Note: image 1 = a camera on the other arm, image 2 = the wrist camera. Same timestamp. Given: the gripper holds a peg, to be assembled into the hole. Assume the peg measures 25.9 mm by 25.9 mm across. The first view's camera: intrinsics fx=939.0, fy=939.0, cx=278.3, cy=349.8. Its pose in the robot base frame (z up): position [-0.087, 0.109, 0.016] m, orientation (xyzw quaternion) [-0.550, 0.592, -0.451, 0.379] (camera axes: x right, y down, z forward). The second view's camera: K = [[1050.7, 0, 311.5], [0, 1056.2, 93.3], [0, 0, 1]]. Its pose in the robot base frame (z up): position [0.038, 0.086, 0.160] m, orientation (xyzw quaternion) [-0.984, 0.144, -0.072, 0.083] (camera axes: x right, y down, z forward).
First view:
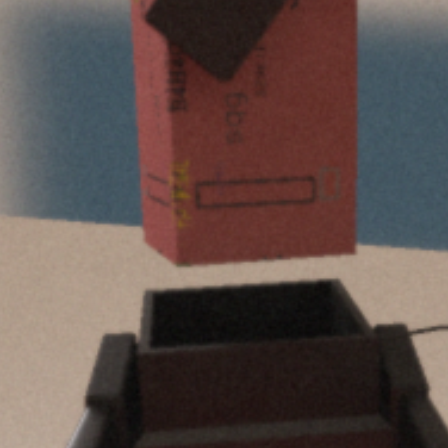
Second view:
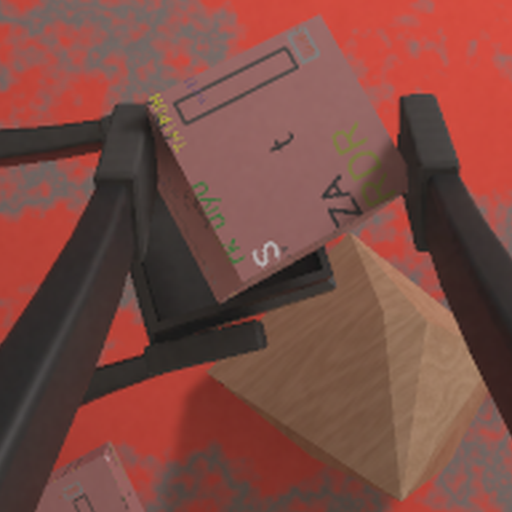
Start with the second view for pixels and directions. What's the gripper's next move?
Tilt the peg's back end 4° left, pivoting on its leading end. Roll it 12° clockwise, as seen from its back end. Shift the peg 0.56 cm left and 0.18 cm down in the image. Then slide it straight in.

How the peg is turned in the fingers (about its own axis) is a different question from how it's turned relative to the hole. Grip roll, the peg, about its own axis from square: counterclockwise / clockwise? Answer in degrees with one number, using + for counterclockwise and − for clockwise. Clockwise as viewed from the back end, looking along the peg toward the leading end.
27
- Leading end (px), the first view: (244, 247)
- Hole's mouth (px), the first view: (249, 311)
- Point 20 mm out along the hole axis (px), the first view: (243, 175)
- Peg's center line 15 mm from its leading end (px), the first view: (241, 146)
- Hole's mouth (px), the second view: (217, 212)
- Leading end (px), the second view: (251, 194)
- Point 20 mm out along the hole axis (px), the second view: (216, 193)
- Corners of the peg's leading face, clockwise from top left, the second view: (143, 162), (281, 92), (356, 226), (219, 304)
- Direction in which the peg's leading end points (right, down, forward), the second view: [-0.16, 0.26, 0.95]
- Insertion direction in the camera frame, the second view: [-0.08, 0.26, 0.96]
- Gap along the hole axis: 0.83 cm
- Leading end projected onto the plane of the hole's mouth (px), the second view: (249, 202)
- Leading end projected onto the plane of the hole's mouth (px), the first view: (246, 300)
